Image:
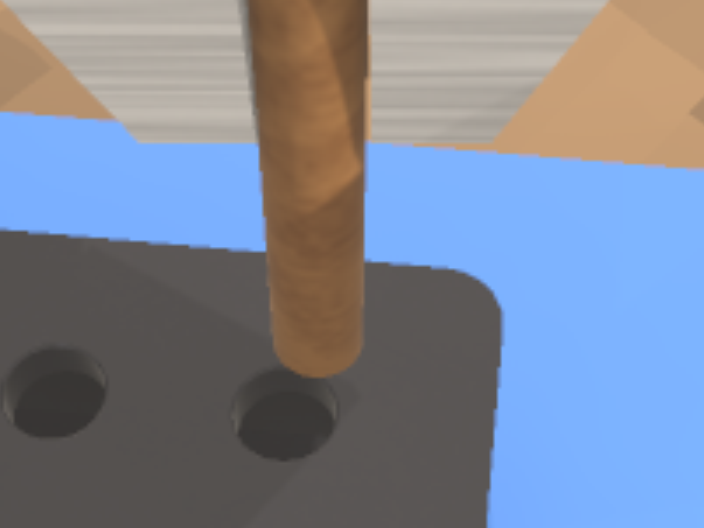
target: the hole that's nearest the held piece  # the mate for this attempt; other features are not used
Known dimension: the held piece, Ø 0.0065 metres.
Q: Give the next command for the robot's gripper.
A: Tilt the held piece's back end 3 degrees towards the camera, pivoting on its tip. Shift the held piece 3.0 mm left. Then guide it straight in.
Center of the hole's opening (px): (284, 412)
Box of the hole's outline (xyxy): [233, 366, 336, 459]
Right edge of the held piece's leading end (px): (362, 334)
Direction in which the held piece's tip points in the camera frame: [-0.01, 0.46, 0.89]
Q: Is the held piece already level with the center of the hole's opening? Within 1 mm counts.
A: No
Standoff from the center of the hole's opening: 12.6 mm
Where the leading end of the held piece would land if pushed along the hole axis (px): (323, 415)
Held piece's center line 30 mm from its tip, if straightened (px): (297, 80)
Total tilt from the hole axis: 4 degrees
